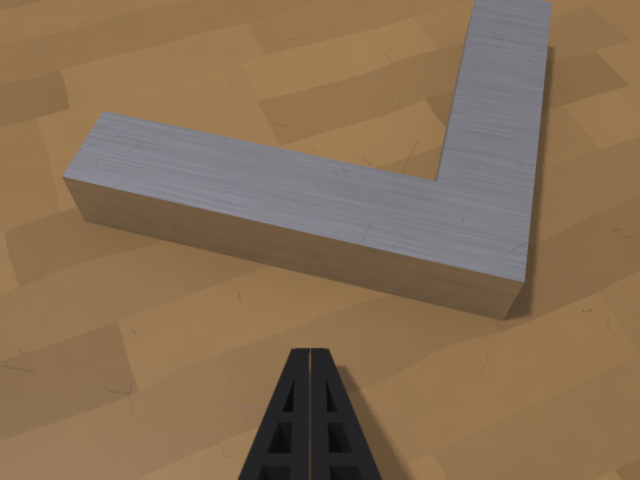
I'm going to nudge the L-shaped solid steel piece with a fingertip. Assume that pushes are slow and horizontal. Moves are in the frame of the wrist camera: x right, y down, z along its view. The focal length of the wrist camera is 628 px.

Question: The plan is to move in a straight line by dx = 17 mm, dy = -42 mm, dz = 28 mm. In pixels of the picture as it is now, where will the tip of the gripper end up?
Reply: [375, 186]

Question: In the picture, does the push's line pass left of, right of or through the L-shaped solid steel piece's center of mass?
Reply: Through it

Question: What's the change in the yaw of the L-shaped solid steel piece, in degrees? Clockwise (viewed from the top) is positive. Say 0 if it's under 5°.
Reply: 0

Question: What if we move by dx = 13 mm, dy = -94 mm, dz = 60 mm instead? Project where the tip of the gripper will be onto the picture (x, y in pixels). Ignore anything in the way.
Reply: [351, 34]
